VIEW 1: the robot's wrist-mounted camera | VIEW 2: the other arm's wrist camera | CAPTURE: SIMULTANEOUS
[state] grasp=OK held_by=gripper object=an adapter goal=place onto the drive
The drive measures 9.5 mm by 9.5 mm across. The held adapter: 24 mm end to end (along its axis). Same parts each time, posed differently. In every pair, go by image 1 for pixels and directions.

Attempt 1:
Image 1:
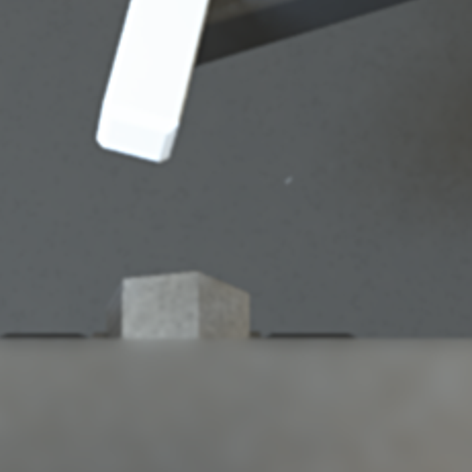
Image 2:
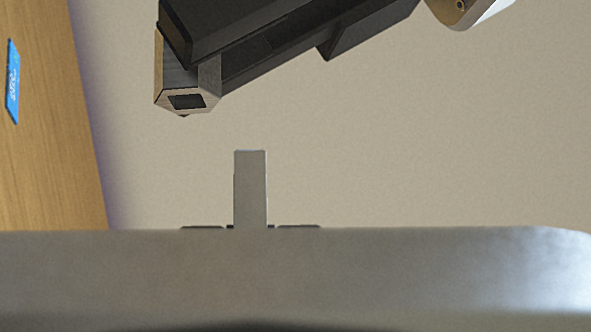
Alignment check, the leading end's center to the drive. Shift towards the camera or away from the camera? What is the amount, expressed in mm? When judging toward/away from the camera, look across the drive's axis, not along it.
towards, 18.5 mm
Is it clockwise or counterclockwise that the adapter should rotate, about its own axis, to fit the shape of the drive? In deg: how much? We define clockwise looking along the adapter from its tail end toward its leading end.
counterclockwise, 7.0 deg
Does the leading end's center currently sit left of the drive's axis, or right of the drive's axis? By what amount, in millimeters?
right, 10.3 mm
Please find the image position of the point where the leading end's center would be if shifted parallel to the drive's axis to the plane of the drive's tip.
(193, 224)
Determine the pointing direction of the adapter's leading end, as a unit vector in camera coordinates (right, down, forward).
[0.01, -0.94, 0.34]

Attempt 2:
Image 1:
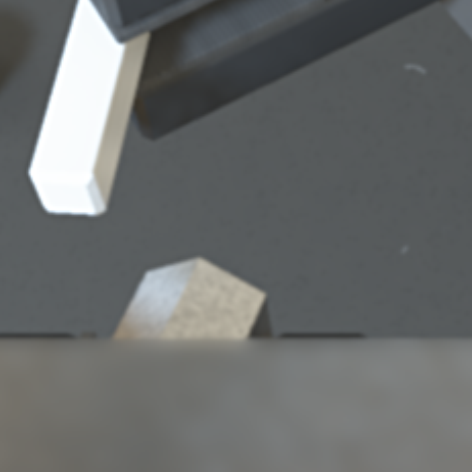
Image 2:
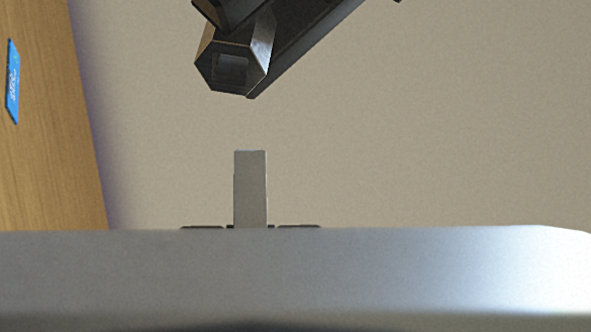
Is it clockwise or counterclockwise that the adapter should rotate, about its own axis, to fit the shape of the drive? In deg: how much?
clockwise, 3.5 deg
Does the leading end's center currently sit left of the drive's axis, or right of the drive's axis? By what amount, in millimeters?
right, 23.7 mm
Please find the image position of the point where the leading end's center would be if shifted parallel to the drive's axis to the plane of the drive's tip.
(226, 228)
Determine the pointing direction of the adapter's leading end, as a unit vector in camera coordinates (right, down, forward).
[0.38, -0.76, 0.52]

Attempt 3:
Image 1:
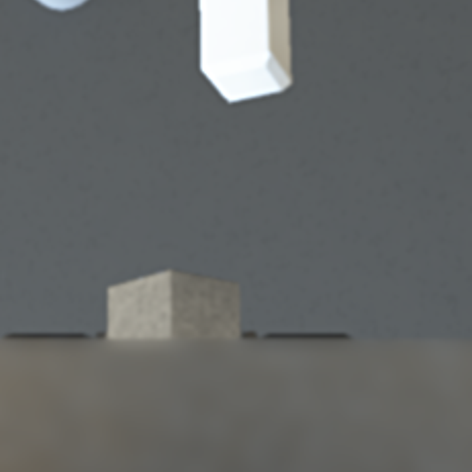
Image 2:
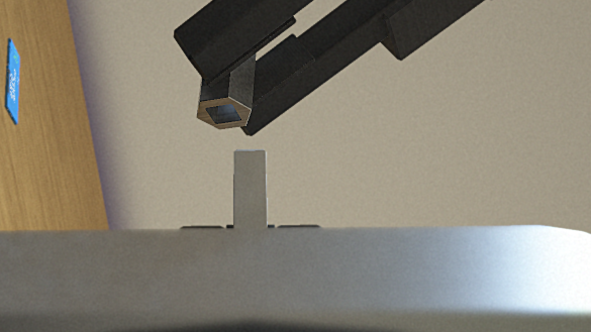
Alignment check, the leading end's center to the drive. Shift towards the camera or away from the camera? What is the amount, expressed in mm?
towards, 13.4 mm
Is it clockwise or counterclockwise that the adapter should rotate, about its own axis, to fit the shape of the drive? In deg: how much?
counterclockwise, 18.8 deg
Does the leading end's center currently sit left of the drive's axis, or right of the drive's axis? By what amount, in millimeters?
left, 10.1 mm
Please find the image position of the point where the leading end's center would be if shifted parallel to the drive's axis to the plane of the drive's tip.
(175, 130)
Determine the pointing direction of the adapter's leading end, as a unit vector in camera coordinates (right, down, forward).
[0.01, -0.94, 0.34]

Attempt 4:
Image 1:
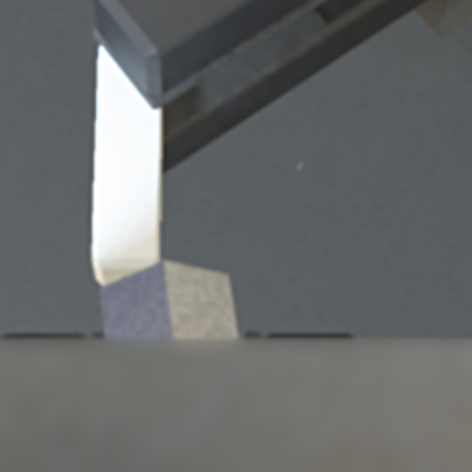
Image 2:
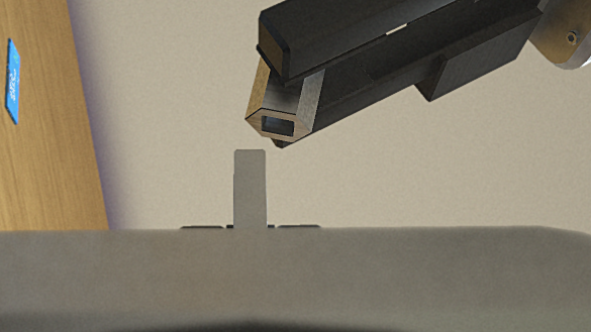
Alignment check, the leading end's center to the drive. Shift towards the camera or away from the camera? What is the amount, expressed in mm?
away, 8.5 mm
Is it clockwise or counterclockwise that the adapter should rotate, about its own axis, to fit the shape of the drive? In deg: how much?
0.0 deg
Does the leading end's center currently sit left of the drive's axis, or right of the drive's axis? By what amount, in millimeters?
right, 5.6 mm
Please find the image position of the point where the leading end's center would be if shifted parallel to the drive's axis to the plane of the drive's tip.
(165, 257)
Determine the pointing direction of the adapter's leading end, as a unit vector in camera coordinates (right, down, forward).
[-0.10, -0.86, 0.50]

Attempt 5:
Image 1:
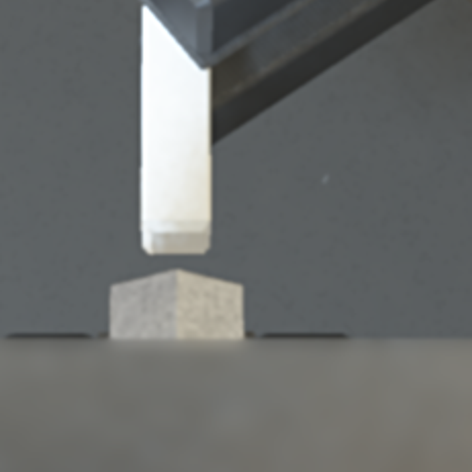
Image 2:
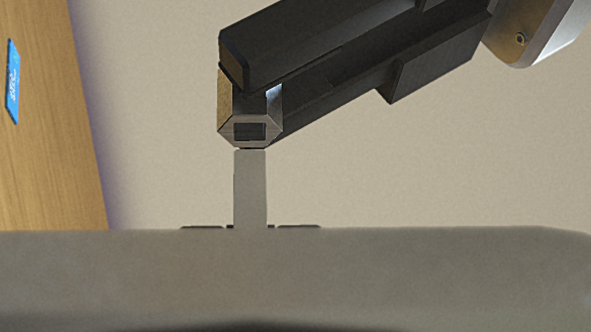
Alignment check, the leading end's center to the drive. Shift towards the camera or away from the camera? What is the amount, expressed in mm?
0.0 mm
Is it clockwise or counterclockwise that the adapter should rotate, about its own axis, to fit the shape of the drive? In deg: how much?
0.0 deg
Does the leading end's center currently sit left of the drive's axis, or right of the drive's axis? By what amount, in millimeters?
0.0 mm
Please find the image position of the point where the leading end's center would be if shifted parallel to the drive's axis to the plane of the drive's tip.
(176, 242)
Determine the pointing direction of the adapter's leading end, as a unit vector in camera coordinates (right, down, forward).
[0.01, -0.94, 0.34]
